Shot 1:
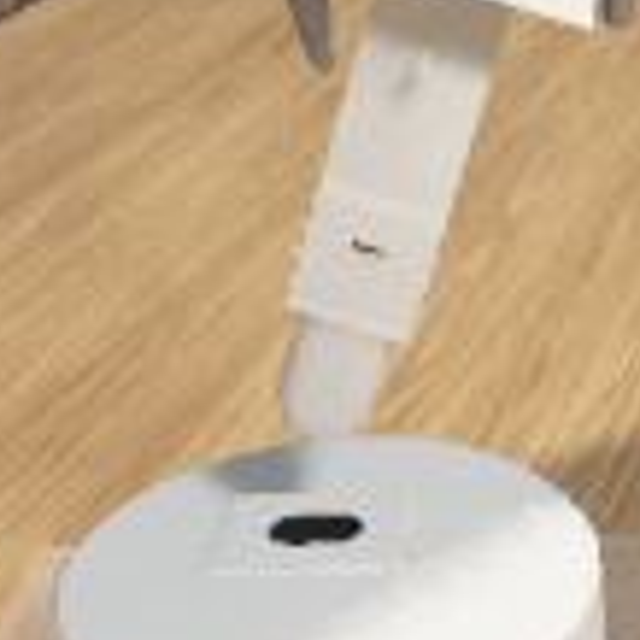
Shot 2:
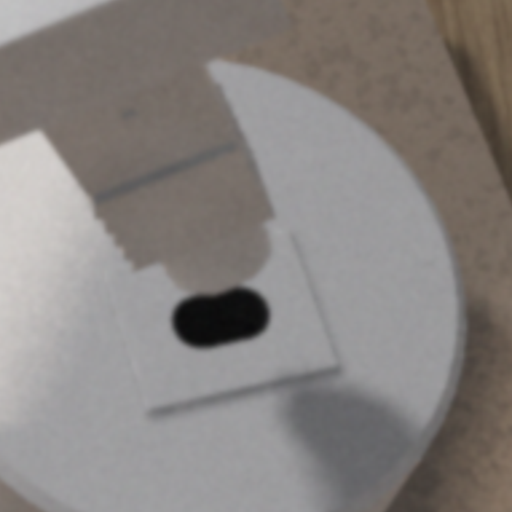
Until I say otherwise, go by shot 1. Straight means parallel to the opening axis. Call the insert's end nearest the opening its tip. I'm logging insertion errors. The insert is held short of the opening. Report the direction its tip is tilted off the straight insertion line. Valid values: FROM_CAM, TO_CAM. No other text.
FROM_CAM
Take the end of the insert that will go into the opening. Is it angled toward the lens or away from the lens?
Away from the lens
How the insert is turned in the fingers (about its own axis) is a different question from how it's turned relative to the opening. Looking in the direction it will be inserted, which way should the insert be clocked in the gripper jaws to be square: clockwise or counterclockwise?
Counterclockwise
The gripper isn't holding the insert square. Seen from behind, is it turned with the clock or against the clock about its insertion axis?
It's turned with the clock.
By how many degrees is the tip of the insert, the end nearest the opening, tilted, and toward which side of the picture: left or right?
20° to the left
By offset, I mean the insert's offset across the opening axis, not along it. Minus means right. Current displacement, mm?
-1.6 mm
